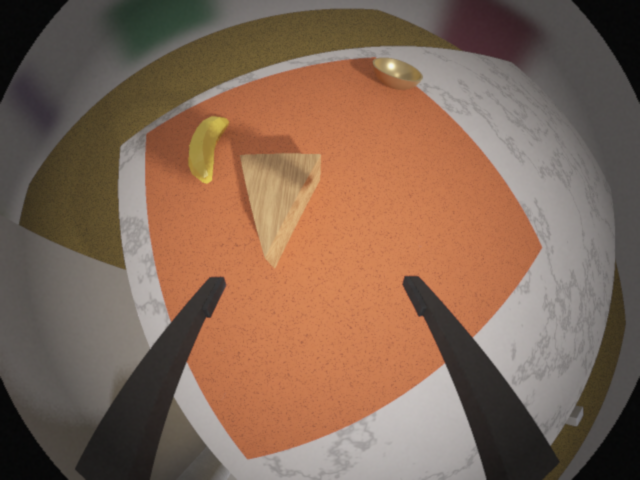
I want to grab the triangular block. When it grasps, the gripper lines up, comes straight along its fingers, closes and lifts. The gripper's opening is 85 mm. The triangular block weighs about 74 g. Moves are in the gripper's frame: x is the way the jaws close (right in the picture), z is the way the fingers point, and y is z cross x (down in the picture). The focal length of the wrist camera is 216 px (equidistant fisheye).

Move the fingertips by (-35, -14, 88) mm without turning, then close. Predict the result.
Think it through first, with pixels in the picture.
Open fingertips: (222, 201) and (324, 199)
Their height above the table: 28 mm
Way in: clear.
The fingers overlap it by 19 mm from their tips.
Width at the pads: 40 mm
Once gripped, the pads press on it about 20° from head-on.
Weight: about 74 g
Center of mass: (277, 194)
The pads can hold that.
Answer: It's held firmly, and lifts cleanly.
